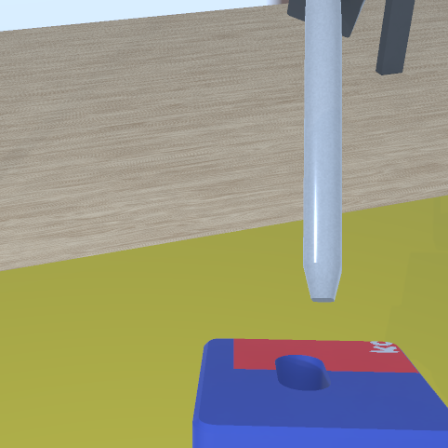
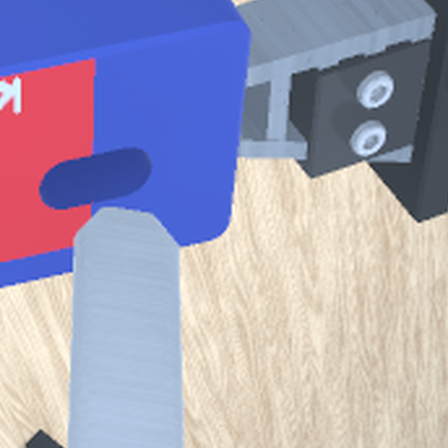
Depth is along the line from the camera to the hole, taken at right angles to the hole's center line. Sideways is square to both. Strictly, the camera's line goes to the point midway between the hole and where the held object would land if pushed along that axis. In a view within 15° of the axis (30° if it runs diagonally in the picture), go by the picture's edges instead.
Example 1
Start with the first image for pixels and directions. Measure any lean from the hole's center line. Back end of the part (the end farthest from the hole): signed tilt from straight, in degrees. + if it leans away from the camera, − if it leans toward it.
19°

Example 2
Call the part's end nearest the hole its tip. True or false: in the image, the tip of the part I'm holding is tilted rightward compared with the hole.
True

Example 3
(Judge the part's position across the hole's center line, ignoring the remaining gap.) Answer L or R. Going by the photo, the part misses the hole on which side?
R
